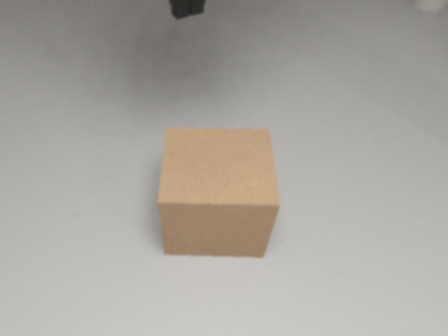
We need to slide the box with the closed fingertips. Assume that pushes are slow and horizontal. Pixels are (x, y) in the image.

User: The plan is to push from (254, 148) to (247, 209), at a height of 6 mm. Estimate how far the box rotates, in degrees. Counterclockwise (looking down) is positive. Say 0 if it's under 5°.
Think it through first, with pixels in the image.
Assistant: In the image, it goes mostly down.
The center of mass is at (215, 193). Projected to the push's height, it's at (213, 214).
The push's line passes right of the center of mass.
Pushing down, right of the center of mass, turns it clockwise.
Answer: -35
